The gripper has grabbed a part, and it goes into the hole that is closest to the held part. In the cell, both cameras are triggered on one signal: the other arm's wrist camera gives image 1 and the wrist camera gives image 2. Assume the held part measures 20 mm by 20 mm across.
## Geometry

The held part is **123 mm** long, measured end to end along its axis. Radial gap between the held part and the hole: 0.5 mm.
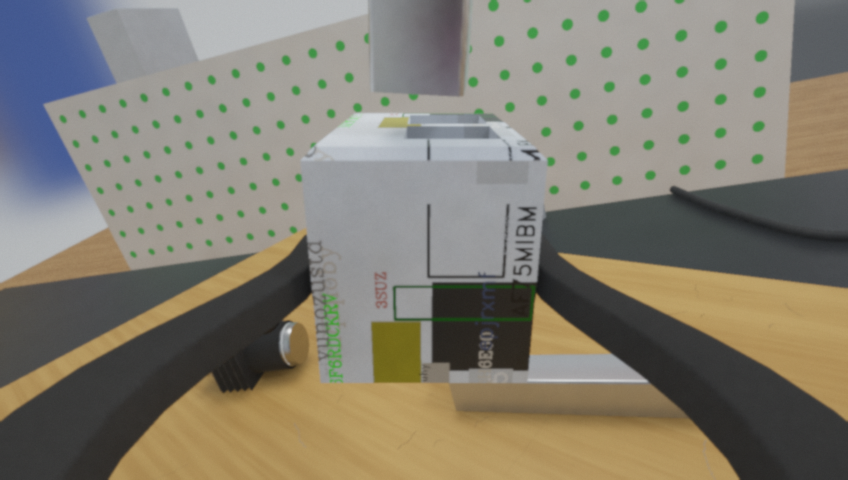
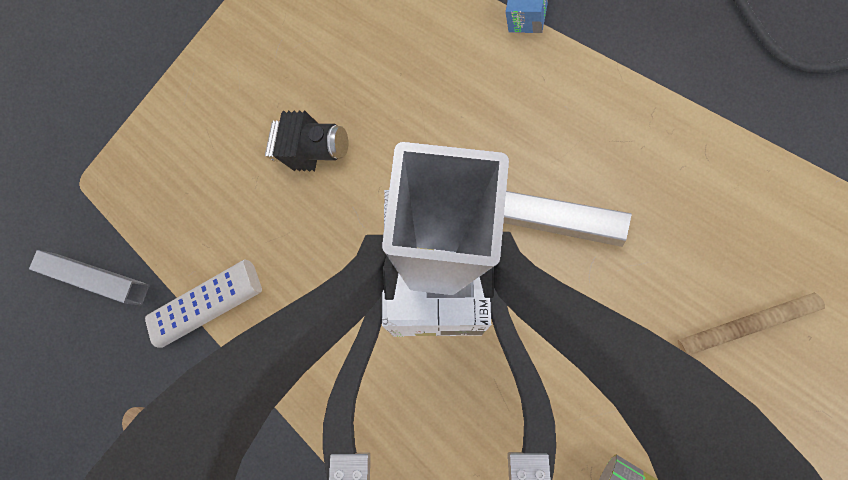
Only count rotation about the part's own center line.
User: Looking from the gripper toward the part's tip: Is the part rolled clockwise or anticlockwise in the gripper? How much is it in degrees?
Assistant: Clockwise, 8°

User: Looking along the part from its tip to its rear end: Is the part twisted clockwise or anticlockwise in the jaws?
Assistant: Anticlockwise

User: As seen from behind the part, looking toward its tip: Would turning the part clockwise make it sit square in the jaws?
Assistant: No

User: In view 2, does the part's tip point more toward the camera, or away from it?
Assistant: Away

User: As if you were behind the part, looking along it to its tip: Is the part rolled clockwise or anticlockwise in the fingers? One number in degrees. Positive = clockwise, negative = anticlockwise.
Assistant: 8
